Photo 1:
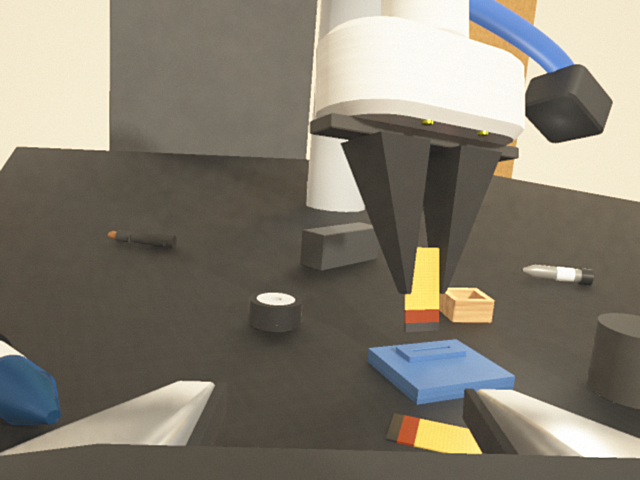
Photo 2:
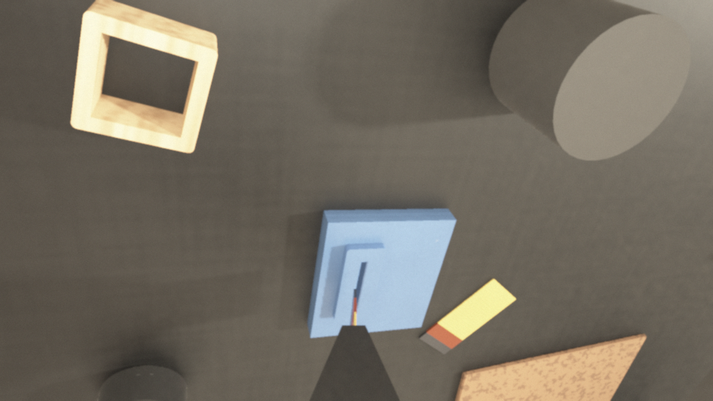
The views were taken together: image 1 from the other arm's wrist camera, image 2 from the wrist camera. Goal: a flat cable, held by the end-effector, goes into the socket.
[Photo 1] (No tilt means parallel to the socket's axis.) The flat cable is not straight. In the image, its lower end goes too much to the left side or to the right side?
right
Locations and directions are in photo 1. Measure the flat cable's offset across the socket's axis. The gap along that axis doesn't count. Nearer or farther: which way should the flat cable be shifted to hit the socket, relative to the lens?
Nearer
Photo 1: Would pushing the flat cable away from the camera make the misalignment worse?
Yes
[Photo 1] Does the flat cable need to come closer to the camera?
Yes.
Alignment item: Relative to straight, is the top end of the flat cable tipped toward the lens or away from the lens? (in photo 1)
The top end is tipped 13° away from the lens.
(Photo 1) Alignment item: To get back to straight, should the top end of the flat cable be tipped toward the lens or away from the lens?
The top end should be tipped 13° toward the lens.
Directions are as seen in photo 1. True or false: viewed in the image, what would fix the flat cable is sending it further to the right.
True
